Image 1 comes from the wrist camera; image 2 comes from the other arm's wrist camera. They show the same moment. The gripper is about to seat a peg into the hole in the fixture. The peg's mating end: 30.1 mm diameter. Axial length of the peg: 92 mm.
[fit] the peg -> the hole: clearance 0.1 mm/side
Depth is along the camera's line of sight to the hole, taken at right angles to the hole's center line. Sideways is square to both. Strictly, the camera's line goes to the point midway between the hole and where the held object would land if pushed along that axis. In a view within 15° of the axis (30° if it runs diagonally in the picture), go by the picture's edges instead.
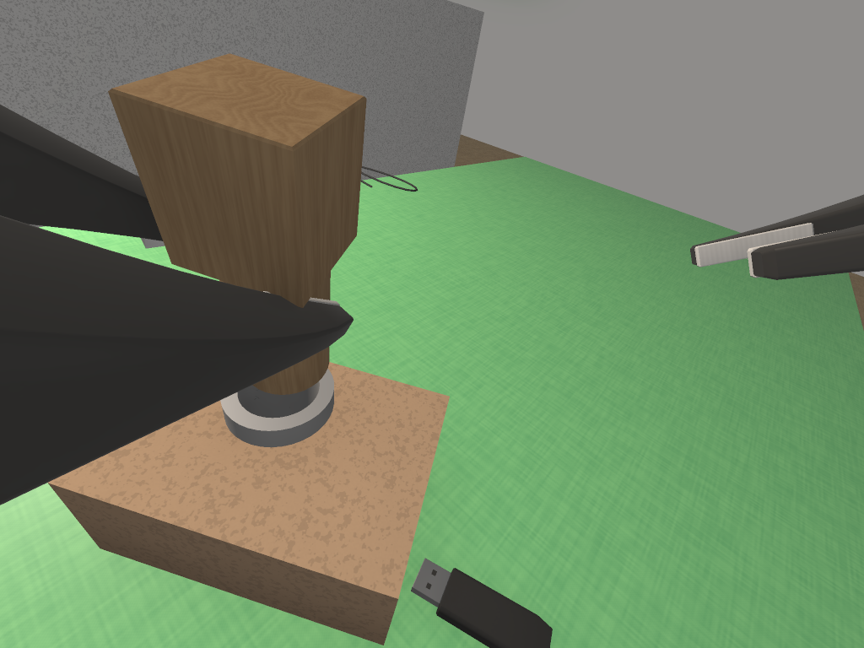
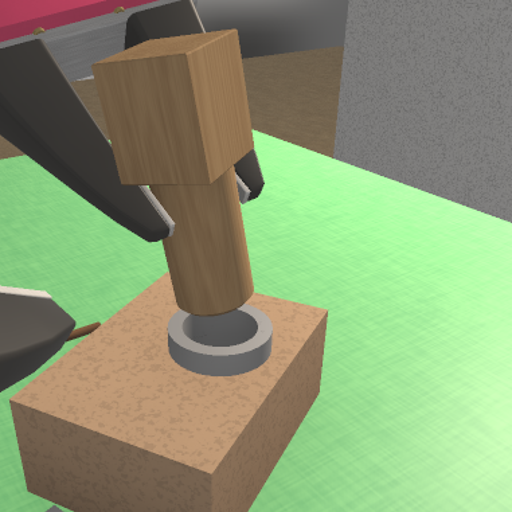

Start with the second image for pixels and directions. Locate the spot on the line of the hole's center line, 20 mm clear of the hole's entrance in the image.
(220, 281)
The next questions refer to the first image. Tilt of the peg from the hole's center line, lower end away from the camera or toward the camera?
Away
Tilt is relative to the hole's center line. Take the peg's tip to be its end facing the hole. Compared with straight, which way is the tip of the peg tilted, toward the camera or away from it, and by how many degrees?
Away from the camera, 10.1°
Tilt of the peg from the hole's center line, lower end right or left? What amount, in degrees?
1.4° right
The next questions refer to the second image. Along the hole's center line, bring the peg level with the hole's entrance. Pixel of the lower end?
(215, 331)
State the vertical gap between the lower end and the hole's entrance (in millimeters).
15
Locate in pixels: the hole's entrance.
(220, 325)
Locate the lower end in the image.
(215, 298)
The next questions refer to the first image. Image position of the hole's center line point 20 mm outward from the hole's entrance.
(276, 349)
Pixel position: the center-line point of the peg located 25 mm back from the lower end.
(282, 317)
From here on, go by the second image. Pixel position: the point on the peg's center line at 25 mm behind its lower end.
(203, 239)
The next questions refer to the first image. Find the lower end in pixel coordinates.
(287, 362)
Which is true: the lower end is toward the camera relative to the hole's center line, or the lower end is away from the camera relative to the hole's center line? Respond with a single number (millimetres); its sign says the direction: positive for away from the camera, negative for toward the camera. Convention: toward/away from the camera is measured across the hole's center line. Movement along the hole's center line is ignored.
-2
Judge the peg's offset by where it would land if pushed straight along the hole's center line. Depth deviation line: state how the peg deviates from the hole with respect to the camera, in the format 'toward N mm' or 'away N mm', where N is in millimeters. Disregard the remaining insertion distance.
toward 2 mm
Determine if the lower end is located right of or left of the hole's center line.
Right
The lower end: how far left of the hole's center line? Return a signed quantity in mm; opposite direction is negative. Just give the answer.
-4
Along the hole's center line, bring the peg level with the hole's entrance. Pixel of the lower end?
(290, 389)
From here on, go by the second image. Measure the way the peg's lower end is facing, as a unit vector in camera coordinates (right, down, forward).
[0.18, 0.84, 0.50]
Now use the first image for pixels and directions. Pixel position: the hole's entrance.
(279, 387)
